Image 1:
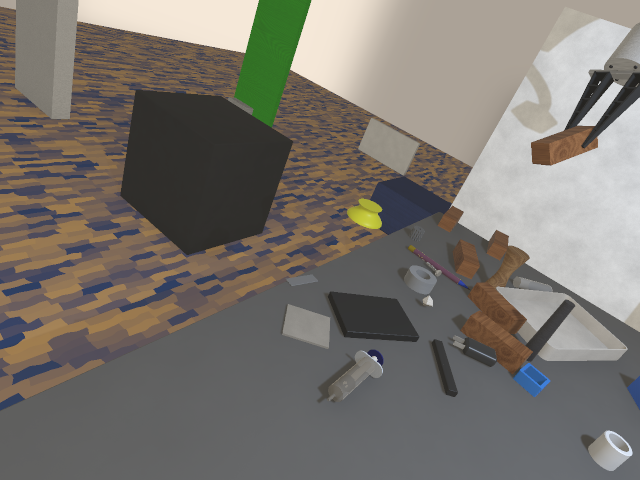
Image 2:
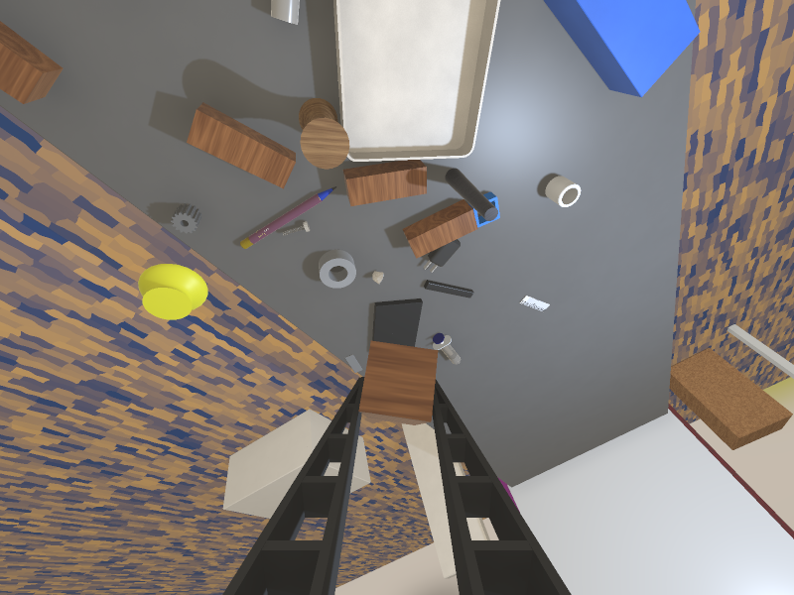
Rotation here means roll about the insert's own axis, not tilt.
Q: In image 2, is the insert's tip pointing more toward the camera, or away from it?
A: Away
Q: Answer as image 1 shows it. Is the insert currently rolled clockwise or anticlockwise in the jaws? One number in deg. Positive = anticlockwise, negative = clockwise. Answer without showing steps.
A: +8
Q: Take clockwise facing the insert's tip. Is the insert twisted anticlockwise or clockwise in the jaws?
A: Anticlockwise
